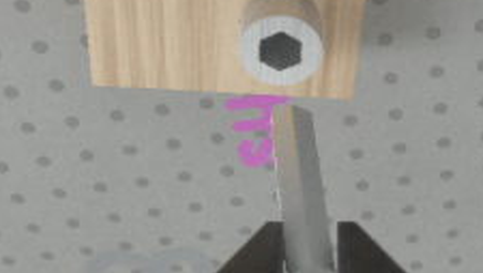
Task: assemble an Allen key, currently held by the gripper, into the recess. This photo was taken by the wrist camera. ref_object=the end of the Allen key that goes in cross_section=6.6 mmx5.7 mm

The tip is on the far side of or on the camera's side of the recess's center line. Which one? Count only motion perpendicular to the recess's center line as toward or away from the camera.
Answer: Far side
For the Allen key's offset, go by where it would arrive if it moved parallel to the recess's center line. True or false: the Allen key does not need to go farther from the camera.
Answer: True
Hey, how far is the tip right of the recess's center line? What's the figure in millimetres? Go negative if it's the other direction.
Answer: 1.6
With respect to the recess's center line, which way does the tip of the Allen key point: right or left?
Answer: Left
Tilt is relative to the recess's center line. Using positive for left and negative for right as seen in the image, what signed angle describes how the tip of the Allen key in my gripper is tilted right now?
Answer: 5°
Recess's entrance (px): [280, 51]
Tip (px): [291, 120]
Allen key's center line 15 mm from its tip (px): [300, 193]
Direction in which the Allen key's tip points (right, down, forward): [-0.12, -0.70, 0.70]
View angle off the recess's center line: 35°
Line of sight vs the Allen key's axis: 40°
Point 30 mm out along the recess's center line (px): [278, 191]
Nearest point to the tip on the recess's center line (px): [279, 98]
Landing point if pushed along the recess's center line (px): [291, 72]
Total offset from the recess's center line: 4.1 mm
